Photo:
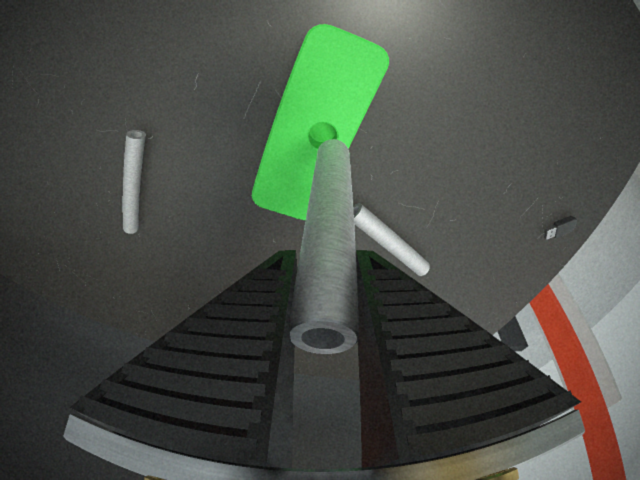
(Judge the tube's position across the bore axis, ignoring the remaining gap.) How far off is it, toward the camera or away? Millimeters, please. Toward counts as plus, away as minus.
+4.4 mm
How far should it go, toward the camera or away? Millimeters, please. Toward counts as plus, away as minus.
-4.4 mm
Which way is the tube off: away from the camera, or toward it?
toward
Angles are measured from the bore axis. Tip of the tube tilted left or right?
Right
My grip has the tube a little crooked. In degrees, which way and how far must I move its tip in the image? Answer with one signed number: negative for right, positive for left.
3°
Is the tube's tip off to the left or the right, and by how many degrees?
The right, 3°
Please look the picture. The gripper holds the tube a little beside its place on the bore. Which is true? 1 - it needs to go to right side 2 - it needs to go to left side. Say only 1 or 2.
2
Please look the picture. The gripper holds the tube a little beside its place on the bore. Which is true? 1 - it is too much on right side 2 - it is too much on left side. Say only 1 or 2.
1
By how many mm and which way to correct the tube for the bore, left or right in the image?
4.7 mm left
